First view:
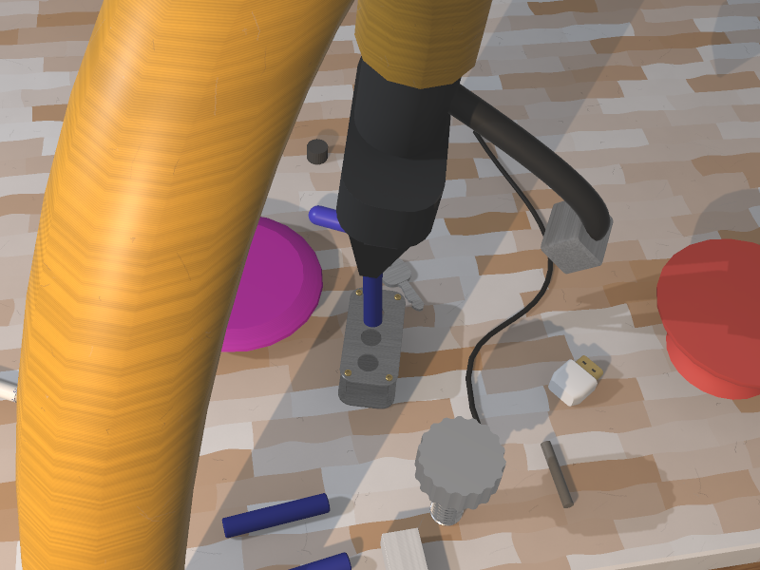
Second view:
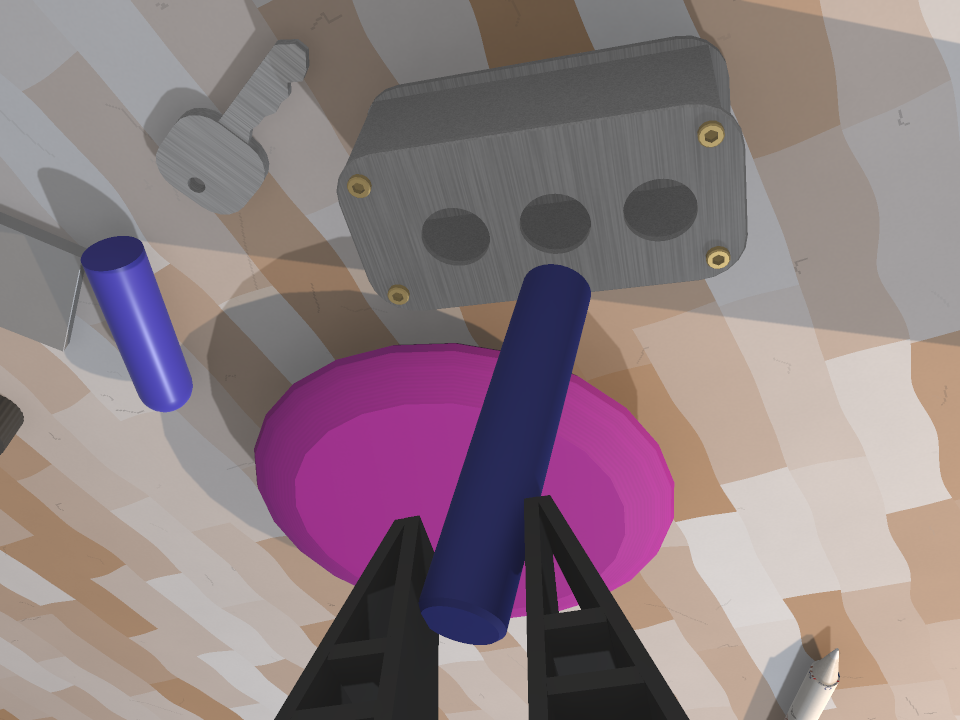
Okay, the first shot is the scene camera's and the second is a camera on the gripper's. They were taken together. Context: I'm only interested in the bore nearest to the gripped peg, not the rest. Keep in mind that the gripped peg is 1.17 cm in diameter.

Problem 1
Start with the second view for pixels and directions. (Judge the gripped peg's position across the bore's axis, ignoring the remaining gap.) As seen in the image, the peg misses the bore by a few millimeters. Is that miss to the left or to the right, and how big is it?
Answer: To the right, 1.3 mm

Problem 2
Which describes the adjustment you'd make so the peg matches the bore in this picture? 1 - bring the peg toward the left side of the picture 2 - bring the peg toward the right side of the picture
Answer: 1

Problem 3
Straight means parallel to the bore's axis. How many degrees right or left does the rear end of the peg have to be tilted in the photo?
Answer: 8° right.

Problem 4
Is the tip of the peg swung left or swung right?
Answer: It's swung right.

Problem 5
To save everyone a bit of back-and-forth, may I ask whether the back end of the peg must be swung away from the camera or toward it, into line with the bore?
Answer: Toward

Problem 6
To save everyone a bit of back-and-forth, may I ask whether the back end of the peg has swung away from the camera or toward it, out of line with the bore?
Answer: Away

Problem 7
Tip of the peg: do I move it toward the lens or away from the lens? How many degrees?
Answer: Away from the lens, 7°
